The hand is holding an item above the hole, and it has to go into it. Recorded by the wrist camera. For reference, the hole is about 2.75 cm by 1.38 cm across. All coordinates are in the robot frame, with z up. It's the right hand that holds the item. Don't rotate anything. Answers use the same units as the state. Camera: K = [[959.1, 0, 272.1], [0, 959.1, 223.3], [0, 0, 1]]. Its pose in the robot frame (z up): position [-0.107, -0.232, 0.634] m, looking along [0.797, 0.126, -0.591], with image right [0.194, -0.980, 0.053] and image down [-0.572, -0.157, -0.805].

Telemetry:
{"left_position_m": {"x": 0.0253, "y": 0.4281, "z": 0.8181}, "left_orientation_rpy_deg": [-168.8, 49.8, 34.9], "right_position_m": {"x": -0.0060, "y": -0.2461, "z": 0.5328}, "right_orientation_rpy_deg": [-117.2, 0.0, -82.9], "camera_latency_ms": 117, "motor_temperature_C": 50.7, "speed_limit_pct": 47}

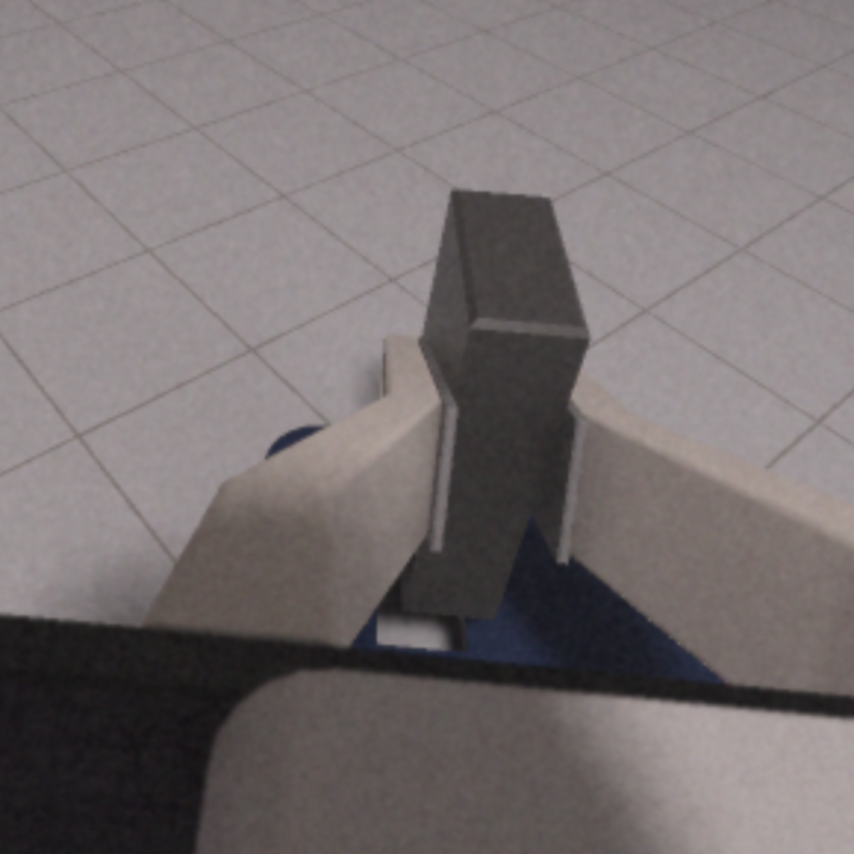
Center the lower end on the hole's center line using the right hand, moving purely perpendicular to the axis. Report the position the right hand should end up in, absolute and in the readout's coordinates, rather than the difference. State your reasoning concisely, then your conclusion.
Now at {"x": -0.0060, "y": -0.2461, "z": 0.5328}
Move by {"x": 0.0001, "y": 0.0023, "z": 0.0000}
x: -0.0060 + 0.0001 = -0.0059
y: -0.2461 + 0.0023 = -0.2438
z: 0.5328 + 0.0000 = 0.5328
Final answer: {"x": -0.0059, "y": -0.2438, "z": 0.5328}
